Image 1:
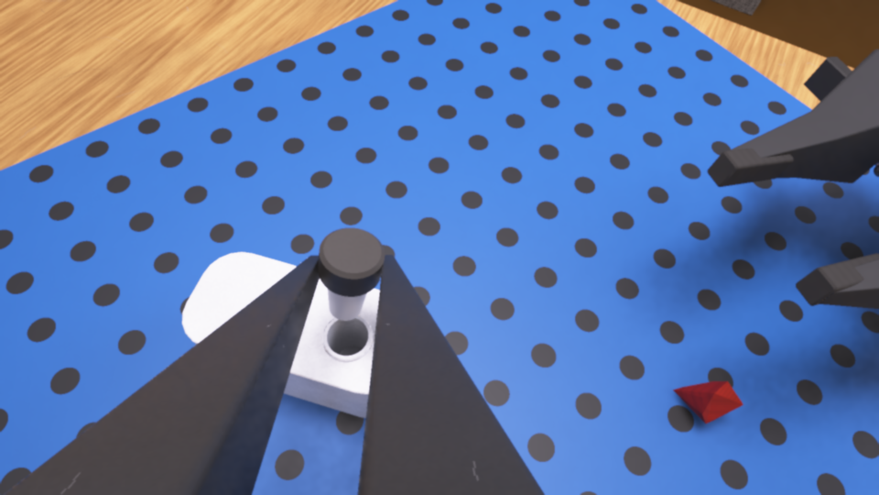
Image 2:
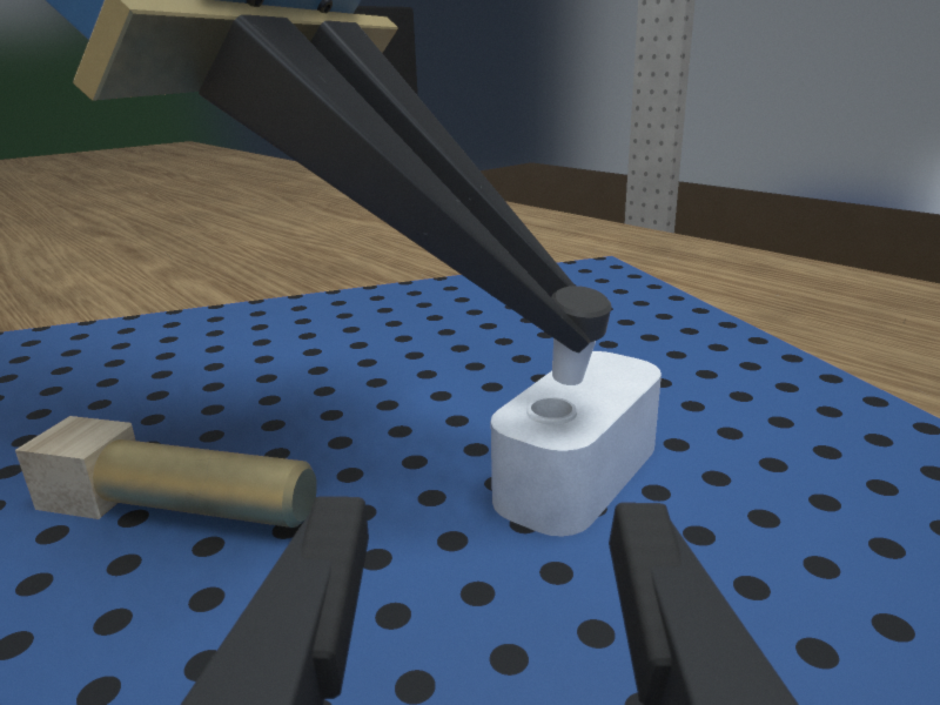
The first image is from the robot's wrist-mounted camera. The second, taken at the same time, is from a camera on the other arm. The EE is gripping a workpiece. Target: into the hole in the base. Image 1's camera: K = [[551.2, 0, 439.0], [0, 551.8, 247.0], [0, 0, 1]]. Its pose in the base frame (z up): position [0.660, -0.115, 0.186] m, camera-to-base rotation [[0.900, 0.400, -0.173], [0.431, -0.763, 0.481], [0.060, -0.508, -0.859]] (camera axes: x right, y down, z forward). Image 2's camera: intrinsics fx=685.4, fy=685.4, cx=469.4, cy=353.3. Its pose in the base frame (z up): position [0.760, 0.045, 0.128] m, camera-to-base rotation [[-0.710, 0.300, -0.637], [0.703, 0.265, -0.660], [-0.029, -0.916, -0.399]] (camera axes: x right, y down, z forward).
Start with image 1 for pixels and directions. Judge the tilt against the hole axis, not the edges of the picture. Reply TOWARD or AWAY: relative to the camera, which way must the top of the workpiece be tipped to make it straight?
TOWARD
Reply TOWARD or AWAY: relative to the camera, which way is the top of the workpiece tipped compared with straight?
AWAY
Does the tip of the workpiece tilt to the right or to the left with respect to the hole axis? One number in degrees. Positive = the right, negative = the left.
-10.3
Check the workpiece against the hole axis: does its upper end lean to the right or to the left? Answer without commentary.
Right
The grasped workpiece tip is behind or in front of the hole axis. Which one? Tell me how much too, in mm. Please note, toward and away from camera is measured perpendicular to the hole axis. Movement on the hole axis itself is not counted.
4.4 mm behind
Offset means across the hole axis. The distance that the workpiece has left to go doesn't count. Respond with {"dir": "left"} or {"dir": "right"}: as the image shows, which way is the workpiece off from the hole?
{"dir": "right"}
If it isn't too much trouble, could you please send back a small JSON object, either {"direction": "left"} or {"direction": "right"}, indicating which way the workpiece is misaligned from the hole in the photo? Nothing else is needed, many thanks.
{"direction": "right"}
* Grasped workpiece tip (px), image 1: x=345, y=306
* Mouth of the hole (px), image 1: x=347, y=336
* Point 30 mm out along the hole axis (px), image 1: x=337, y=291
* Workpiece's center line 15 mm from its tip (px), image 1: x=349, y=275
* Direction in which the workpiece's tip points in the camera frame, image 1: [-0.20, 0.62, 0.75]
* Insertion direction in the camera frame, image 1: [-0.06, 0.51, 0.86]
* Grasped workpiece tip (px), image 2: x=567, y=376
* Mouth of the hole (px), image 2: x=551, y=407
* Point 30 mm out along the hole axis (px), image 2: x=553, y=313
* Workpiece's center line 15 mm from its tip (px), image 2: x=575, y=332
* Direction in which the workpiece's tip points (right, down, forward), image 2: [-0.07, 0.82, 0.56]
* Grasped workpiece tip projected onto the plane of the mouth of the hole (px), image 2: x=566, y=409
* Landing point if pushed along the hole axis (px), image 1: x=348, y=322
